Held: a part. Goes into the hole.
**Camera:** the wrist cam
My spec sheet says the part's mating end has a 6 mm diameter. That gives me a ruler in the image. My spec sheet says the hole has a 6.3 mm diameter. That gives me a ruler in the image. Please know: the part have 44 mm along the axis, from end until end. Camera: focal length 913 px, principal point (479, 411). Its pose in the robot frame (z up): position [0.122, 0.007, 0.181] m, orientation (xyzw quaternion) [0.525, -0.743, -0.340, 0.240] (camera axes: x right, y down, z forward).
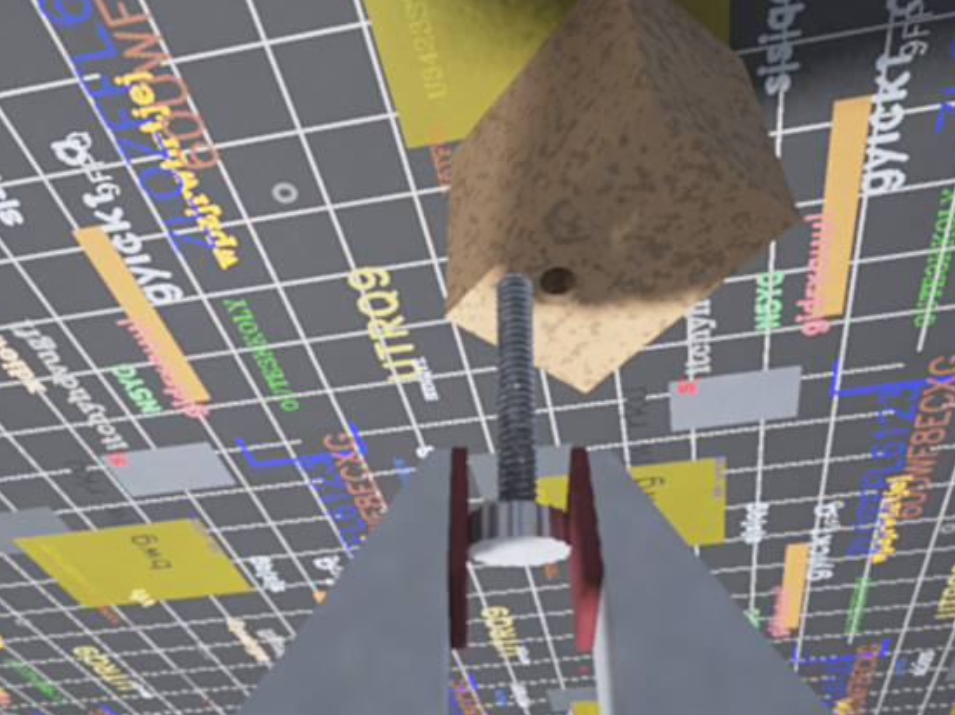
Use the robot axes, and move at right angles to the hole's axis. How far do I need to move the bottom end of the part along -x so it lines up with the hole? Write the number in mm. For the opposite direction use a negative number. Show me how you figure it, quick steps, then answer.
Move right ≈ 7.1 mm, along [-0.24, -0.97, 0.00]
Move to the far side ≈ 8.0 mm, along [-0.97, 0.24, 0.00]
x: 7.1 × -0.24 + 8.0 × -0.97 = -9.5 mm
Answer: 9.5
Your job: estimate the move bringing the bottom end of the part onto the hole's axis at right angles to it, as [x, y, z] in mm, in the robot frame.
[-9.5, -4.9, 0.0]
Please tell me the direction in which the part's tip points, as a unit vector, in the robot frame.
[0.26, -0.09, -0.96]
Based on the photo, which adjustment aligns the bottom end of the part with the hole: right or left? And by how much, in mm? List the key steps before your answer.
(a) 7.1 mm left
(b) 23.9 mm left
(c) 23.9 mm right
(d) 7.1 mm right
Tip at (514, 283), hole at (558, 286)
Gap along the axis ≈ 7.5 mm
Pushed straight in, it lands at (513, 252)
Its miss has a component of 42.9 px left
Scale that way ≈ 6.05 px/mm
Offset = 42.9 / 6.05 = 7.1 mm
Answer: d
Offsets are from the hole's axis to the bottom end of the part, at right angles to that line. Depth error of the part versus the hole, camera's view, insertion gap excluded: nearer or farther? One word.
nearer
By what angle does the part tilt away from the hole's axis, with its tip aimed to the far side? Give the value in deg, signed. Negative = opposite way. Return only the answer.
-16
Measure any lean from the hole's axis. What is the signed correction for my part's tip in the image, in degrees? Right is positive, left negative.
-2°
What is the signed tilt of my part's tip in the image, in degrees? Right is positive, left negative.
2°
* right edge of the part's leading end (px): (532, 282)
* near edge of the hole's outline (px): (557, 272)
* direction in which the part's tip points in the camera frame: [0.00, -0.91, 0.42]
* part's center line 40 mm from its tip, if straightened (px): (521, 489)
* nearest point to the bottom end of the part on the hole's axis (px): (560, 317)
